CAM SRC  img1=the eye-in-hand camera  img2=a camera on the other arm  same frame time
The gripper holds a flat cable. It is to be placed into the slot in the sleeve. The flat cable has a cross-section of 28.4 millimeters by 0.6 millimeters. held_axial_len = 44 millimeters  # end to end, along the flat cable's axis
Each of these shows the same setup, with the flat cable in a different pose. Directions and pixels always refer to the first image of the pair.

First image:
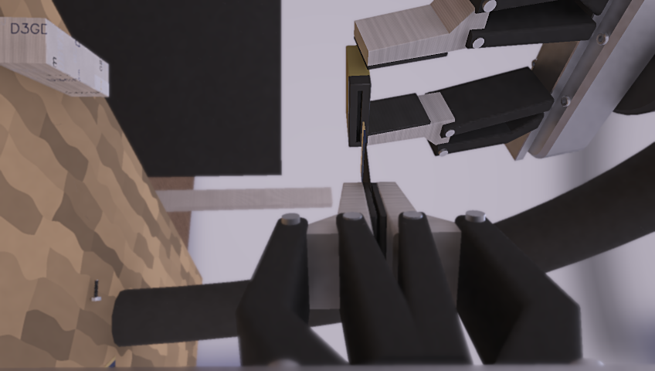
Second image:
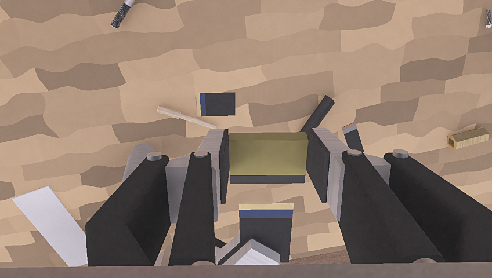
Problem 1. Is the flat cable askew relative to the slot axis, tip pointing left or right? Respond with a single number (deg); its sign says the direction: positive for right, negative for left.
0

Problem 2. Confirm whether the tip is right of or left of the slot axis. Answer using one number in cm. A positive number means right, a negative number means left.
0.00

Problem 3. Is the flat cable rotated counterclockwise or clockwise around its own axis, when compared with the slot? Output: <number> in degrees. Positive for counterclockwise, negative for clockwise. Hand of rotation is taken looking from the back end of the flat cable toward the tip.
0

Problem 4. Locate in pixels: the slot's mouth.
(359, 118)

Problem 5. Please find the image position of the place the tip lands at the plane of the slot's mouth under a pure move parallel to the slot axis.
(359, 118)

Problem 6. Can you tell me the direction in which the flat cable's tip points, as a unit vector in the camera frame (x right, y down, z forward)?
[-0.03, -0.81, 0.58]

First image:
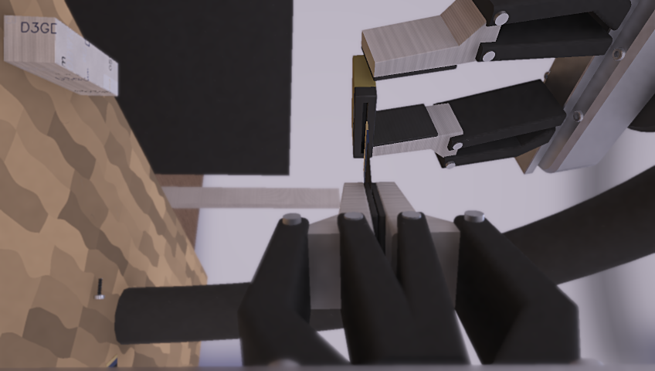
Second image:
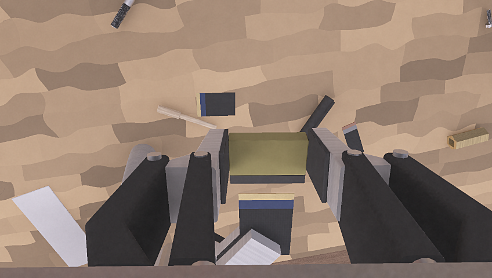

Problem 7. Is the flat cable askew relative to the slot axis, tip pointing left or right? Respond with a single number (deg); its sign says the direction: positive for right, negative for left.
0

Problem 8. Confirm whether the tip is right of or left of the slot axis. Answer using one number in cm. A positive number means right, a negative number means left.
0.00

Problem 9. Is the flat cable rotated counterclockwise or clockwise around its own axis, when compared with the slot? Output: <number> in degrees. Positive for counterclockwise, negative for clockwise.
0

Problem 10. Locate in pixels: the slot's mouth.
(364, 130)

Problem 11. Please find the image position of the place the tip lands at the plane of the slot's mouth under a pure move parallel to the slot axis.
(364, 130)

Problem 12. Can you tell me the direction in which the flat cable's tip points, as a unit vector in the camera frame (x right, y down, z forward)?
[0.00, -0.82, 0.58]
